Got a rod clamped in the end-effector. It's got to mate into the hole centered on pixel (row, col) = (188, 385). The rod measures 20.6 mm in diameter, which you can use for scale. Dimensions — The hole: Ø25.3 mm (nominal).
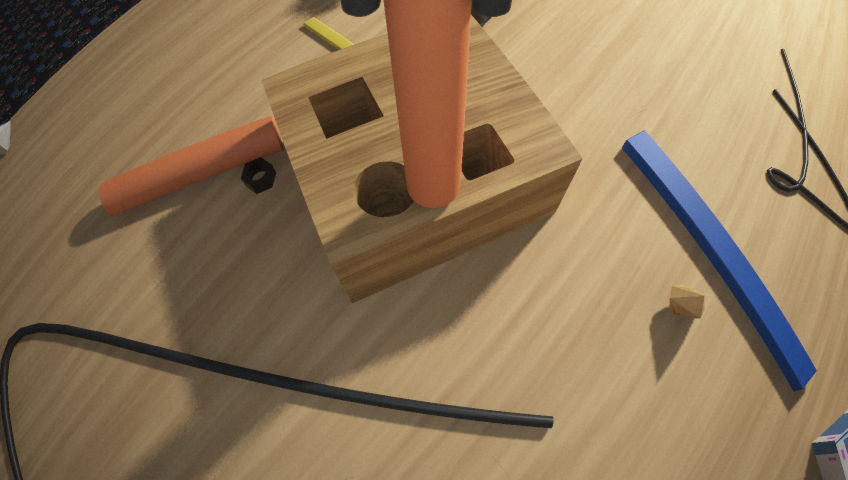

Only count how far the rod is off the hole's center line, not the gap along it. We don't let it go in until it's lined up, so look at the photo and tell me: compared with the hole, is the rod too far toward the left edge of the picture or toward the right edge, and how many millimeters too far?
Toward the right edge, 18.6 mm
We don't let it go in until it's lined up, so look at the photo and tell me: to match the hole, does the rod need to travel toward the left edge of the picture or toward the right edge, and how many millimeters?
Toward the left edge, 18.6 mm
